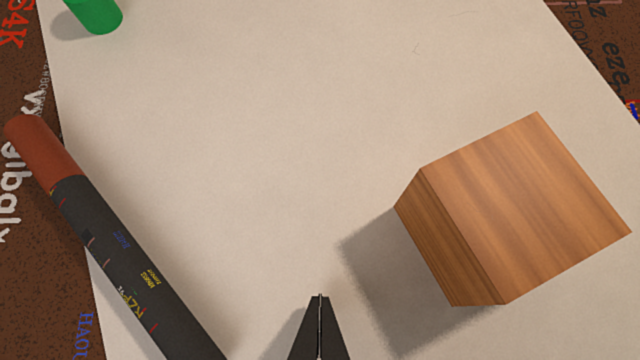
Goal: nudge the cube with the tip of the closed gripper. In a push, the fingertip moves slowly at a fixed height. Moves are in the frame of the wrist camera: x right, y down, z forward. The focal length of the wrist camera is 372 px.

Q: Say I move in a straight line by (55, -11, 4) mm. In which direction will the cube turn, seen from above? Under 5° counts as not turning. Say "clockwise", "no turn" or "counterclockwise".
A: counterclockwise
